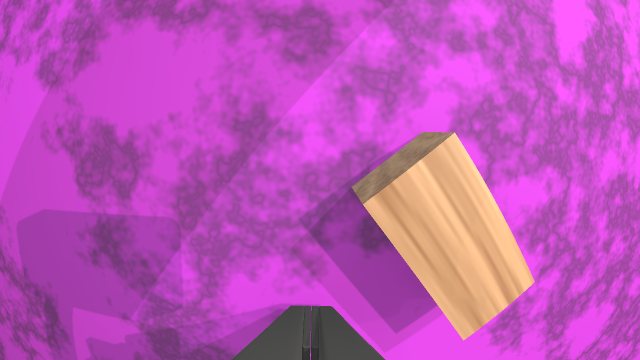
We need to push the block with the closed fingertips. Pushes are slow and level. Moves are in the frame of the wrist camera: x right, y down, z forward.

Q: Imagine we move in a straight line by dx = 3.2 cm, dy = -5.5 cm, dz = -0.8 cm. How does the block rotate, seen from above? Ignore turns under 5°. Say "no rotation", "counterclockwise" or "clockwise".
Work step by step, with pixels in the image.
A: The push goes from [311, 322] to [403, 178].
In the image, it goes mostly up.
The center of mass is at [447, 236]. Projected to the push's height, it's at [439, 229].
The push's line passes left of the center of mass.
Pushing up, left of the center of mass, turns it clockwise.
Answer: clockwise
